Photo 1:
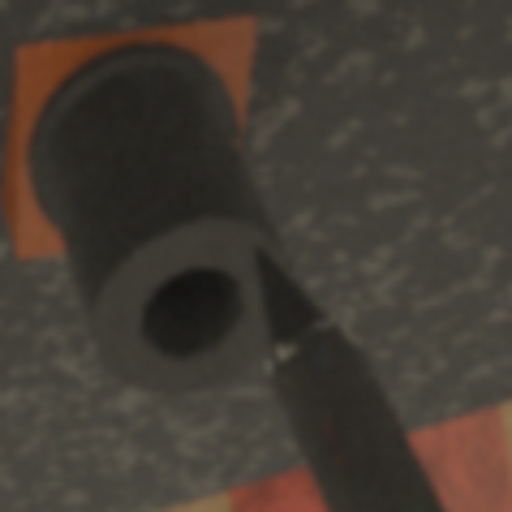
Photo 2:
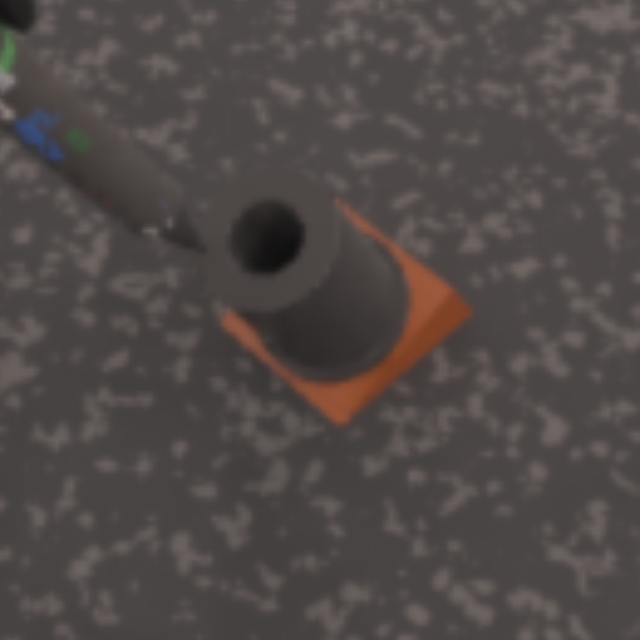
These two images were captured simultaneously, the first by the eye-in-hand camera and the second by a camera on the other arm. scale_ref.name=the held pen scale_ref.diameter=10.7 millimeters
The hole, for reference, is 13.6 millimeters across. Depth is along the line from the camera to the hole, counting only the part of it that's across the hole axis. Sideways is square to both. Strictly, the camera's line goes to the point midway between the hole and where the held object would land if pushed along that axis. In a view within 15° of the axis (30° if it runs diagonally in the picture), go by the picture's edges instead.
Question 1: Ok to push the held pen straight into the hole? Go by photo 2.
No. Move the held pen 11 mm right and 1 mm up in the image. Then guide it straight in.
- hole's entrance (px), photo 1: (193, 314)
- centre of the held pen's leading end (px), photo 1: (258, 250)
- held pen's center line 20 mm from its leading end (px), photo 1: (305, 347)
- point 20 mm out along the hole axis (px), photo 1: (231, 413)
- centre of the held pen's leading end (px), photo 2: (203, 250)
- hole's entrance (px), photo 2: (265, 237)
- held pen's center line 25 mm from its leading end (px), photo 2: (144, 200)
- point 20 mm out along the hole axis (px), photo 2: (224, 197)
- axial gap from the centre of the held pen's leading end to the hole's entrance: 0 mm
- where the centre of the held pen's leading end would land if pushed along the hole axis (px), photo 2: (204, 251)
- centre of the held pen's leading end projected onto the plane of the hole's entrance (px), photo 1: (258, 250)
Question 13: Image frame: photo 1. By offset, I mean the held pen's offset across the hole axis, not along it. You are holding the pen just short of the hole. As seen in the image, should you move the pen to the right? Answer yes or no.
No
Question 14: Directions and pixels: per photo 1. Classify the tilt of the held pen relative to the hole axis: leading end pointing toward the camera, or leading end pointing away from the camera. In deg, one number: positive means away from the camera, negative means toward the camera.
0
